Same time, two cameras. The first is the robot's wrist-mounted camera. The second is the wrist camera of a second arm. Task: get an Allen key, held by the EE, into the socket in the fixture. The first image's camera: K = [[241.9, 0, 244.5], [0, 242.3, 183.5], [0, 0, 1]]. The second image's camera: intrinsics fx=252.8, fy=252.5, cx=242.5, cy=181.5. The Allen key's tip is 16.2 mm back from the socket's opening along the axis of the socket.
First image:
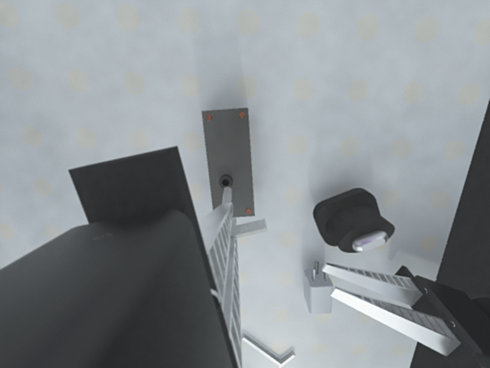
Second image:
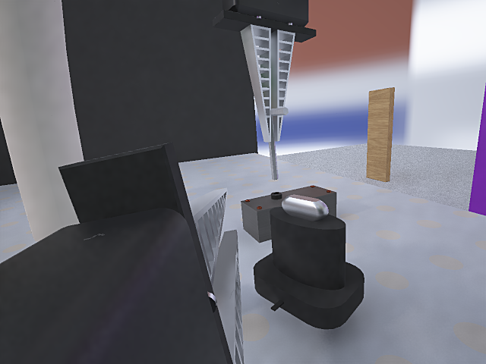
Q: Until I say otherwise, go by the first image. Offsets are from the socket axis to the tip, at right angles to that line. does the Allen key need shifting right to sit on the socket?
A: no

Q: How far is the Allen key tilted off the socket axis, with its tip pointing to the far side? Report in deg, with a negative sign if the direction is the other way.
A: -3

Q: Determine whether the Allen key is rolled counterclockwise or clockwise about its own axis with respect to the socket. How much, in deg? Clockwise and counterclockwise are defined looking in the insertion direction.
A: Unclear from this view: somewhere between 3 deg counterclockwise and 35 deg counterclockwise. A closer look or another angle would help.
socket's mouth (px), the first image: [225, 182]
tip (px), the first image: [227, 190]
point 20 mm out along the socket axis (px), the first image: [223, 189]
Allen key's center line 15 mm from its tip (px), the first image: [227, 197]
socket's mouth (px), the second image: [276, 193]
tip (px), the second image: [275, 179]
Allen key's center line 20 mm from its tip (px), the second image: [273, 160]
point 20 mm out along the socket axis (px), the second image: [275, 174]
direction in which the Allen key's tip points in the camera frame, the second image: [0.13, 0.95, 0.29]
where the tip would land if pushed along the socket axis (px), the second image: [276, 194]
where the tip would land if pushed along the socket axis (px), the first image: [229, 184]
